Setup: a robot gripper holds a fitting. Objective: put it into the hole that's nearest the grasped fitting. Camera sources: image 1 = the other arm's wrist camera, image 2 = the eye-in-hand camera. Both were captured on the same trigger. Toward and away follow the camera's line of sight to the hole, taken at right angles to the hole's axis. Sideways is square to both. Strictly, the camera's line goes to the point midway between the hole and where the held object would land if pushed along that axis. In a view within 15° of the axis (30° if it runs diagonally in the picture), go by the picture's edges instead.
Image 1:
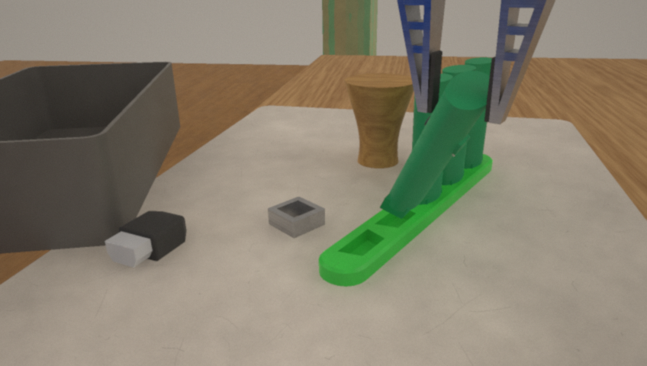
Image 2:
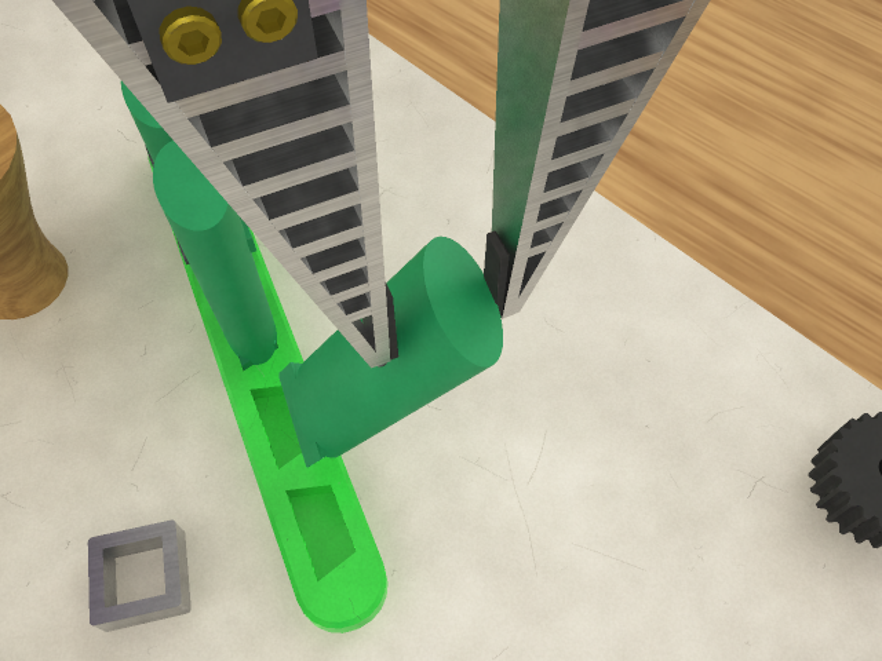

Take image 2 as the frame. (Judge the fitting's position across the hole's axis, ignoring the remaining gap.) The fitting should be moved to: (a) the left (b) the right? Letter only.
a
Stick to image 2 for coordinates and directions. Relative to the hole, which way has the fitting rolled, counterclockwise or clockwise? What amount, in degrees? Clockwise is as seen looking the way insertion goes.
0°
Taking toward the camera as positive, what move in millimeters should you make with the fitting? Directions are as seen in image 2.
-9.2 mm
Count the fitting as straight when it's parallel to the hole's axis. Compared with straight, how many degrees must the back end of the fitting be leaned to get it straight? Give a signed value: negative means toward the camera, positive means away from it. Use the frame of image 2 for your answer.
+16°
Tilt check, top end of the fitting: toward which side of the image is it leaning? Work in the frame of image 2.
Right
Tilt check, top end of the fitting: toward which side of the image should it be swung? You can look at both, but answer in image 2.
Left
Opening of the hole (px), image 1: (397, 217)
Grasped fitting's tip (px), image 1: (402, 201)
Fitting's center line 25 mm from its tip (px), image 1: (420, 171)
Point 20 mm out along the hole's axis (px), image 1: (399, 184)
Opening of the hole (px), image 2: (283, 420)
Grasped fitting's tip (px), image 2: (310, 417)
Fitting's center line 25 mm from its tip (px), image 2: (350, 386)
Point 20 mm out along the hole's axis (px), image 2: (271, 392)
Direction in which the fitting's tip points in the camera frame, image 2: [-0.53, 0.39, 0.76]
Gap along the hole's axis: 15.5 mm
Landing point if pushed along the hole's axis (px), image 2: (317, 438)
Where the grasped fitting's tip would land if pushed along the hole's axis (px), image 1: (401, 227)
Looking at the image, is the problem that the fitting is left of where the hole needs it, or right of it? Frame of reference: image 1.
It's right of it.
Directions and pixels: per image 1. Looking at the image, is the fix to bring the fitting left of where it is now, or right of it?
The fix is to bring it left.
